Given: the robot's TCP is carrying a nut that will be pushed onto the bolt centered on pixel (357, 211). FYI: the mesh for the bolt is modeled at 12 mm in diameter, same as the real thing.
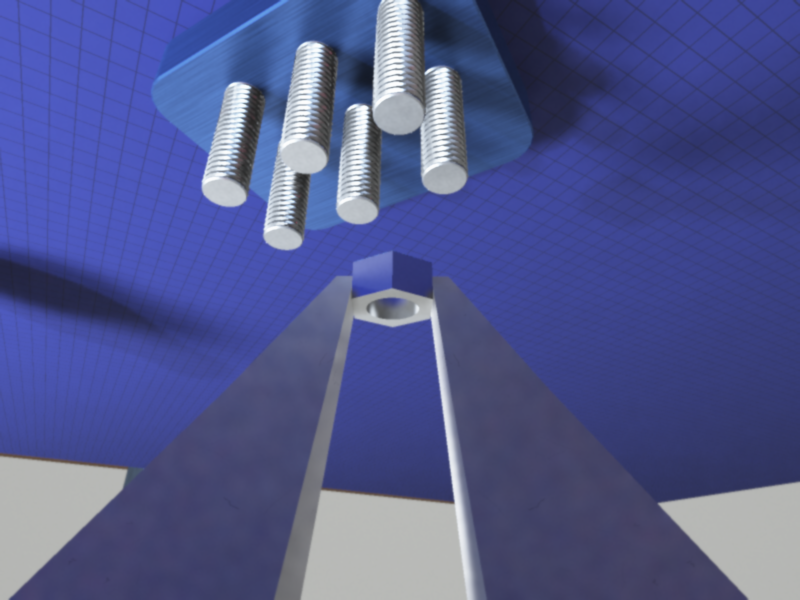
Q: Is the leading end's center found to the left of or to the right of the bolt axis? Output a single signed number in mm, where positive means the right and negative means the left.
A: 9.8
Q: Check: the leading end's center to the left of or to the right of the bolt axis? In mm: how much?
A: Right, 9.8 mm
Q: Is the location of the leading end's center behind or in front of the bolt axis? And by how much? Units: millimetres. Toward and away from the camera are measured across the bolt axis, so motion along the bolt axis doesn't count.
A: In front, 1.8 mm
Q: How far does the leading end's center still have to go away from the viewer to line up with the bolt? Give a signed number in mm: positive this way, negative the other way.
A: 1.8
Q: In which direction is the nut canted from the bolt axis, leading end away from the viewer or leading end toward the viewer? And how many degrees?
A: Toward, 3°
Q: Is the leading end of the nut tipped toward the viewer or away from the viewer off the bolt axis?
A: Toward
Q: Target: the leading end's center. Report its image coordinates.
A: [392, 272]
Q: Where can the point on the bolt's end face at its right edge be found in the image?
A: [378, 212]
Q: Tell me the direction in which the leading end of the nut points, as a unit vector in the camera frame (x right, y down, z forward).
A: [0.00, -0.90, 0.44]
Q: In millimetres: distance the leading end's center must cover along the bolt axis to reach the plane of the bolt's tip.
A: 20.3 mm
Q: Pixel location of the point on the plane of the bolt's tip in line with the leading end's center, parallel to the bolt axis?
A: [393, 209]
